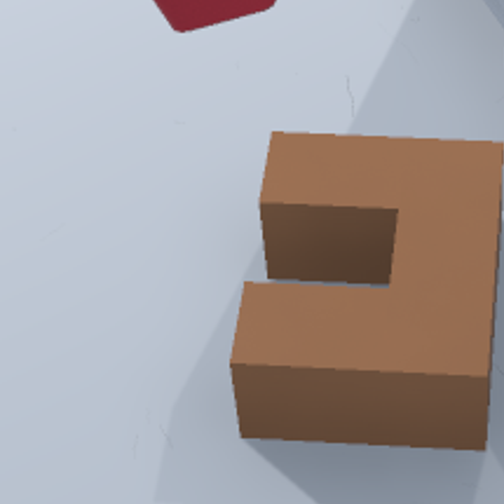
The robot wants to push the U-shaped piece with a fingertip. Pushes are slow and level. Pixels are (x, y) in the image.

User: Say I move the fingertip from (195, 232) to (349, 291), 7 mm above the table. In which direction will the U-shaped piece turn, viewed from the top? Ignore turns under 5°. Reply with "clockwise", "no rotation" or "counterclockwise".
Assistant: no rotation
